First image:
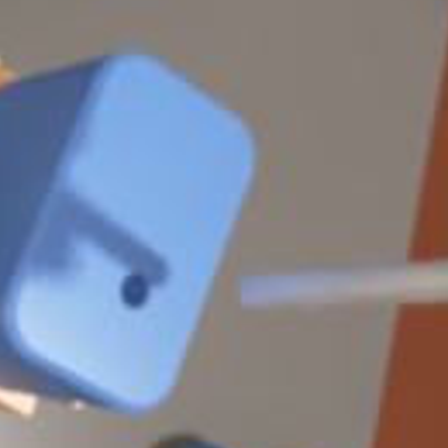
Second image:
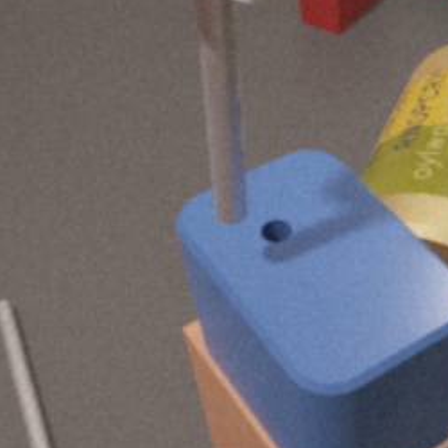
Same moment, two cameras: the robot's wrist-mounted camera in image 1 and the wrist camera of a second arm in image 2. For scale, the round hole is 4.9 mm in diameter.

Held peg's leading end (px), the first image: [253, 292]
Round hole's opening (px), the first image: [135, 291]
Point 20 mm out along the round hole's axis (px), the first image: [247, 293]
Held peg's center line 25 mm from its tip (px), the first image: [422, 282]
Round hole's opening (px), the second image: [276, 230]
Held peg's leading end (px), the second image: [231, 213]
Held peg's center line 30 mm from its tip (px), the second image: [217, 29]
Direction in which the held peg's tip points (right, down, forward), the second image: [-0.09, 0.69, 0.72]
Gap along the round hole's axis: 11.9 mm
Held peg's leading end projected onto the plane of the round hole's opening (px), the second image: [241, 269]
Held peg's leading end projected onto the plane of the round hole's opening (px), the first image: [187, 291]

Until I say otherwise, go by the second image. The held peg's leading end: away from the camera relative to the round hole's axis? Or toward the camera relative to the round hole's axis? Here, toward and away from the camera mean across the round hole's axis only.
Toward

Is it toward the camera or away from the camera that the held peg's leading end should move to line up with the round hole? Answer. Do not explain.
Away
